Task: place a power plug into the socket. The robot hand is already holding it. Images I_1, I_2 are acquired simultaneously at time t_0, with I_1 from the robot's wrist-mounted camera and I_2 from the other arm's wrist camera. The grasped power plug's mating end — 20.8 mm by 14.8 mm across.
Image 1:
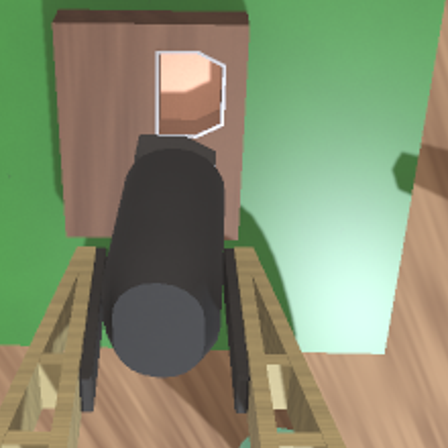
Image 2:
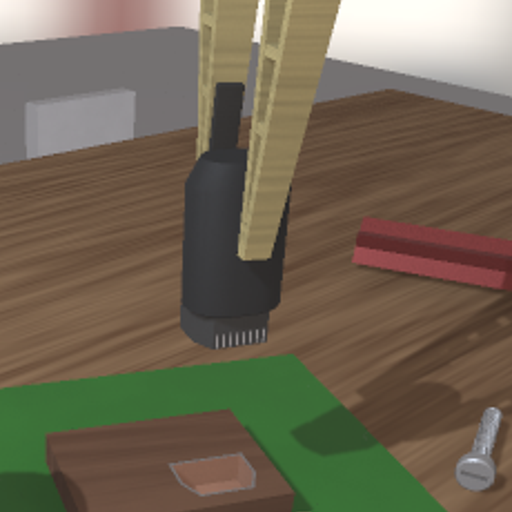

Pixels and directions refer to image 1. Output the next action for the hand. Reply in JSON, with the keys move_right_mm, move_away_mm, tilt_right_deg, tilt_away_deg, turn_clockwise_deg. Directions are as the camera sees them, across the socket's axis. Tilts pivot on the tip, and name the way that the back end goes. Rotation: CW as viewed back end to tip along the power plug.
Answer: {"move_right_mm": 2.4, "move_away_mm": 0.0, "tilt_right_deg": 3, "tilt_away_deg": -1, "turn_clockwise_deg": 0}
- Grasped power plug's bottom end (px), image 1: [177, 181]
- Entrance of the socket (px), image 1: [190, 95]
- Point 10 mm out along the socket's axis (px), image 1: [190, 113]
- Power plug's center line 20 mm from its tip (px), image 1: [170, 239]
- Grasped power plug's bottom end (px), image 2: [228, 334]
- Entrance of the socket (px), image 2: [216, 474]
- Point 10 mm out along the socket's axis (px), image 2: [219, 445]
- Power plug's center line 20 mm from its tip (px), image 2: [233, 259]
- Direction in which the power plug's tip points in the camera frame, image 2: [-0.01, 0.85, 0.52]
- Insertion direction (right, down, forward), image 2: [-0.04, 0.83, 0.55]
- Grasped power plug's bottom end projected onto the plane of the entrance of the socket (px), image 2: [213, 470]
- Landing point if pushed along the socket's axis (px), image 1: [180, 95]
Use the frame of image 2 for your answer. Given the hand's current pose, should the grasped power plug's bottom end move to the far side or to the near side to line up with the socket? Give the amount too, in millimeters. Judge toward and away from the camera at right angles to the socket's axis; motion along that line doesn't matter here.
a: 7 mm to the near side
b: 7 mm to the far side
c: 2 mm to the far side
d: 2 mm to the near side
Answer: d
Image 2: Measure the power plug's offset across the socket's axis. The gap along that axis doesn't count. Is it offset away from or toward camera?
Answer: Away
